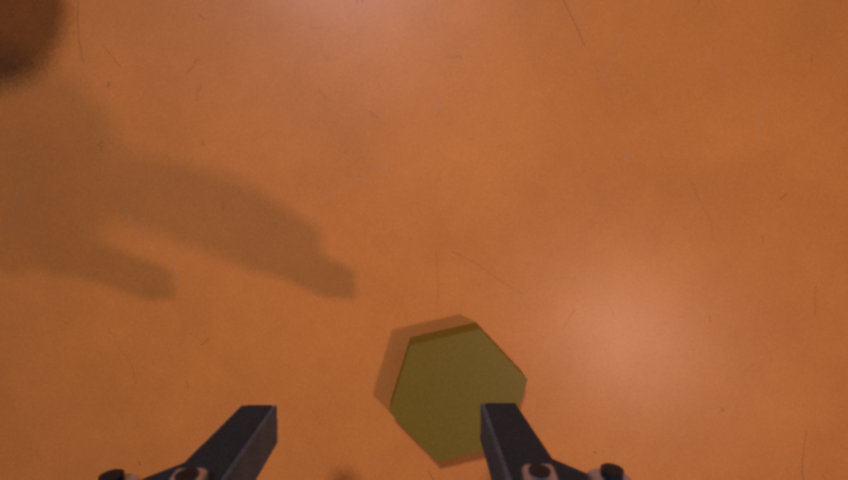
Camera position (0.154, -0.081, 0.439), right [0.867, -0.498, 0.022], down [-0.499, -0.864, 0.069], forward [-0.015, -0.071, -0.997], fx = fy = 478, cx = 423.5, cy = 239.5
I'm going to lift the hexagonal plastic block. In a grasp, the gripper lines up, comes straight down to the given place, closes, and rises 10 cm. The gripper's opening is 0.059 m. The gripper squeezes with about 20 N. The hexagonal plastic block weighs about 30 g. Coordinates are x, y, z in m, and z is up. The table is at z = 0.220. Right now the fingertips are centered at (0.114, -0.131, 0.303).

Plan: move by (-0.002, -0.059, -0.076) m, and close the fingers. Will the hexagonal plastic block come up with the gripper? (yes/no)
no
